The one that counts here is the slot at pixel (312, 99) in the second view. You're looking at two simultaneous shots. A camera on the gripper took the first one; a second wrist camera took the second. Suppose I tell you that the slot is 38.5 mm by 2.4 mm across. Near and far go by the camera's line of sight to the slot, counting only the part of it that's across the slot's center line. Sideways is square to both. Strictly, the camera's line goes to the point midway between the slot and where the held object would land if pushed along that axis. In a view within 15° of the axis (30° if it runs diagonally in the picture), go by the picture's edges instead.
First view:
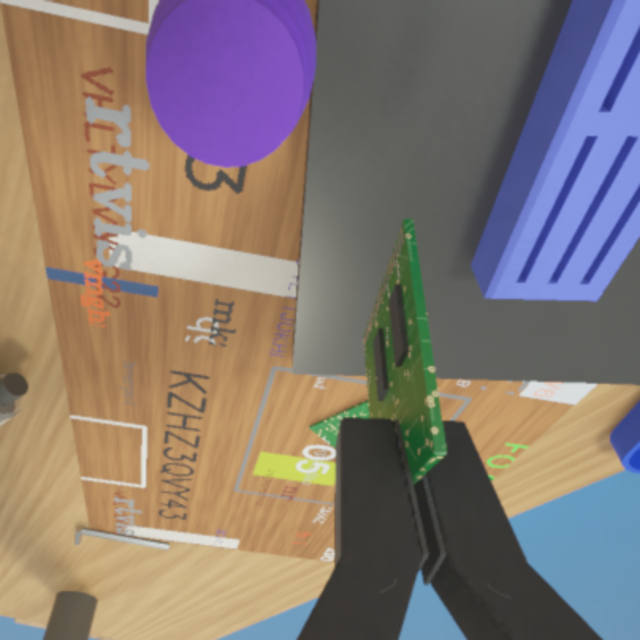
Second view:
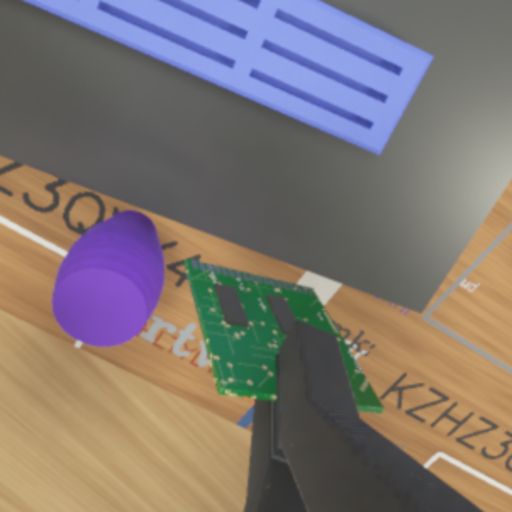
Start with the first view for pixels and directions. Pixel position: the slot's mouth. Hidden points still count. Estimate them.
(552, 218)
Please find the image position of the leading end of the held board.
(384, 286)
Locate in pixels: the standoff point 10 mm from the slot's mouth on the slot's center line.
(567, 241)
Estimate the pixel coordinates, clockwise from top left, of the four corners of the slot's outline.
(586, 135), (598, 136), (524, 282), (515, 282)
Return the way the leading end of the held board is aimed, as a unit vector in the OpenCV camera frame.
[0.05, -0.89, 0.46]
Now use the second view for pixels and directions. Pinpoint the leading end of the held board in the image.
(251, 275)
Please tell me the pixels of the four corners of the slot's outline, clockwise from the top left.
(252, 68), (374, 122), (370, 130), (248, 76)
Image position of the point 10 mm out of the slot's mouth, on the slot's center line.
(317, 107)
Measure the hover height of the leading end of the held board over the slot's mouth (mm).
29.0 mm
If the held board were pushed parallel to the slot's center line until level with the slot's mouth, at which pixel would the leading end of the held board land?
(249, 228)
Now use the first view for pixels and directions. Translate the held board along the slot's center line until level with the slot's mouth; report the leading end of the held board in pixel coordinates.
(369, 213)
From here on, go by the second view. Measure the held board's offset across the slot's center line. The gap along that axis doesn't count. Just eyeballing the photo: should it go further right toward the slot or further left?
It should go further right.
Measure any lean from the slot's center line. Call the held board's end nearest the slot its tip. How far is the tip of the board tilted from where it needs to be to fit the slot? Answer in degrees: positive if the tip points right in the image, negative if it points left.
-11.9°
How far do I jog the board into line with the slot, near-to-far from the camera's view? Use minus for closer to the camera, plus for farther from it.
-34.9 mm
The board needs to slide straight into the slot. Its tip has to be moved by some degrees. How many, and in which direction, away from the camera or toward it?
8.5 degrees, away from the camera.
